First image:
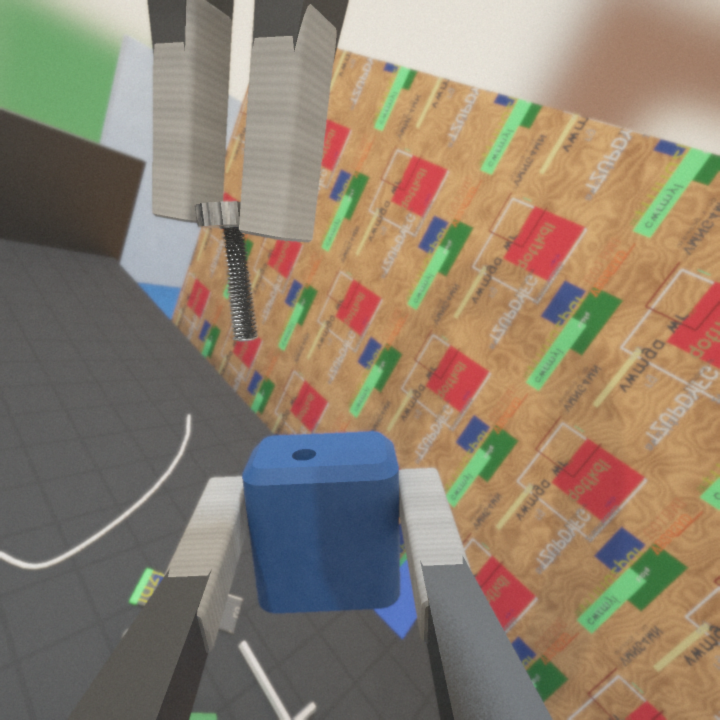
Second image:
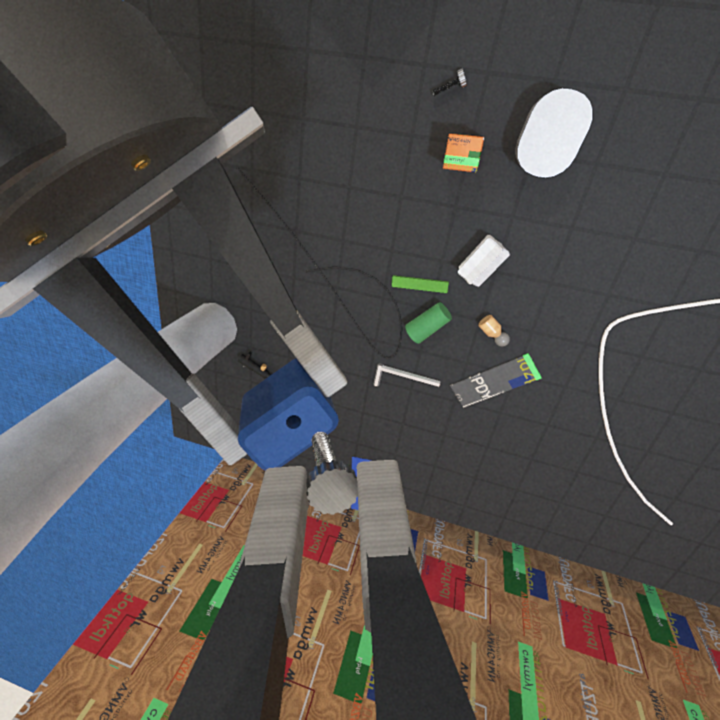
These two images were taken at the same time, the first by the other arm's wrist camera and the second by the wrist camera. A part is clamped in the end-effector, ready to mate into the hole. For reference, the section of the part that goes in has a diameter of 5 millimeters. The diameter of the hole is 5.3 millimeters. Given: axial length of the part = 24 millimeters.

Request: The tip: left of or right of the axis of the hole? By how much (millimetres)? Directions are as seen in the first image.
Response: 9.4 mm left
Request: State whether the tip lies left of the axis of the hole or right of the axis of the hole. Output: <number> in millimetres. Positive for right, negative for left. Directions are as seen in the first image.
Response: -9.4
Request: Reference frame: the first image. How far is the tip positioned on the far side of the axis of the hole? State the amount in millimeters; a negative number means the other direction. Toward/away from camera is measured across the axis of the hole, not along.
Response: -1.3
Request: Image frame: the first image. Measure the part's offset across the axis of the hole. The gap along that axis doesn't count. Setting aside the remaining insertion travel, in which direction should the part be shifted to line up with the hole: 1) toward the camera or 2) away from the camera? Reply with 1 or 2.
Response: 2
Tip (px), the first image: (245,338)
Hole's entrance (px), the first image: (304,454)
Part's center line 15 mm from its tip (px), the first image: (236,258)
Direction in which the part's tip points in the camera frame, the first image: [0.04, 0.96, 0.27]
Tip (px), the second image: (320,439)
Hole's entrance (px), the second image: (293,422)
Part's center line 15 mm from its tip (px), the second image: (327,469)
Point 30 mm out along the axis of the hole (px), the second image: (301,471)
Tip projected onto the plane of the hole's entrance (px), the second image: (309,400)
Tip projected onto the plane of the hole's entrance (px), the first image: (259,463)
